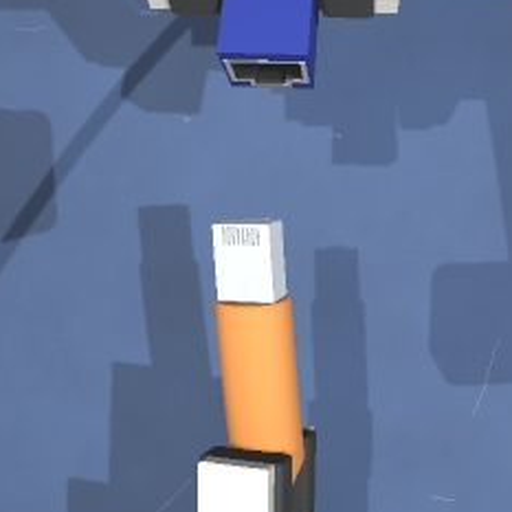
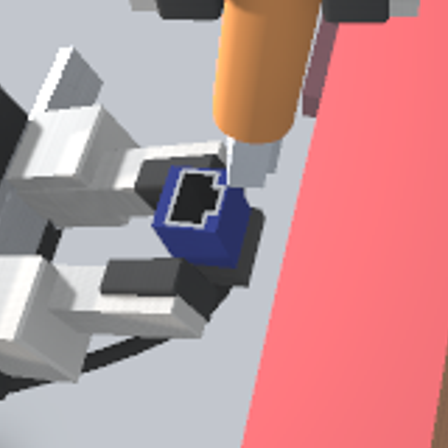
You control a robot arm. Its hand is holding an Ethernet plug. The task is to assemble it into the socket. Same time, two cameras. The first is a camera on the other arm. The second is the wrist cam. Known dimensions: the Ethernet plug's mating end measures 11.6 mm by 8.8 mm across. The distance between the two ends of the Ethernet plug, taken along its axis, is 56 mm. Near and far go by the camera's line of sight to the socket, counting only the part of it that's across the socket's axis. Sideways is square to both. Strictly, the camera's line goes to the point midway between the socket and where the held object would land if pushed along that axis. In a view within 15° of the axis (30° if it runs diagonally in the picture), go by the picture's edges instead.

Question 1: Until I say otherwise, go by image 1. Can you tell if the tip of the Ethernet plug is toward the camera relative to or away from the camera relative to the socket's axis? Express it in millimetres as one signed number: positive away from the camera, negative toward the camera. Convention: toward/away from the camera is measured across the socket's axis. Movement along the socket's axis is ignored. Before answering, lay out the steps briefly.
Image 1: tip at (247, 221), socket at (267, 71)
Image 2: tip at (244, 161), socket at (192, 198)
Let g be the gap along the axis, d the offset away from image 1's camera, and s the offset to the right in image 1
s ≈ -1.4 mm
In image 1 it looks 28.8 mm out along the axis: 0.92 g + 0.39 d = 28.8
In image 2 it looks 1.1 mm out along the axis: 0.61 g - 0.61 d + 0.51 s = 1.1
Solving: g = 22.9 mm, d = 19.9 mm
Final answer: 19.9
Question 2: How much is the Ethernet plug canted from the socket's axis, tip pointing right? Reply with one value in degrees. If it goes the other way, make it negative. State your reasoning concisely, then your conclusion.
Tip at (247, 221)
30 mm back along its center line: (258, 370)
If it were straight, that would be at (237, 379)
The difference has a component of 21.1 px right
At about 5.29 px/mm, that's 21.1 / 5.29 = 4.0 mm
Its tail end leans asin(4.0 / 30) = 8° that way, so its tip points left
Final answer: -8
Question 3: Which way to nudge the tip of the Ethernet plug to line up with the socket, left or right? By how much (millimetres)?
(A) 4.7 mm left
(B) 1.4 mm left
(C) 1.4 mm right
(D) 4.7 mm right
C
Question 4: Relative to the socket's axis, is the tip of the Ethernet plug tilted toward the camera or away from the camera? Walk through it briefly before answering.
If it were straight, the Ethernet plug would be seen about 79° from end-on
It's seen about 97° from end-on
Its tail end leans 97 - 79 = 18° away from the camera, so its tip points toward the camera
Final answer: Toward
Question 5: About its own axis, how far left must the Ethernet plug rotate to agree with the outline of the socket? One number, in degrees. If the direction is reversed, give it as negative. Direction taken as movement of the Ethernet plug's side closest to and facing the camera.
-15
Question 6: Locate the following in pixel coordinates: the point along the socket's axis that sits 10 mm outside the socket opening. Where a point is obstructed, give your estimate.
(262, 125)
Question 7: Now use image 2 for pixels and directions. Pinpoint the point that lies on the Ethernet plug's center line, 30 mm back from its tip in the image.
(263, 52)
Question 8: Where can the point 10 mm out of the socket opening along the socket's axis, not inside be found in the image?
(177, 171)
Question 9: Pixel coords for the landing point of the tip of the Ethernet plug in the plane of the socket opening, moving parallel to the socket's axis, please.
(273, 225)
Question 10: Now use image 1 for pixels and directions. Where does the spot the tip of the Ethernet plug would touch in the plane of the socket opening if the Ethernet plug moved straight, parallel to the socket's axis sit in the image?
(256, 109)
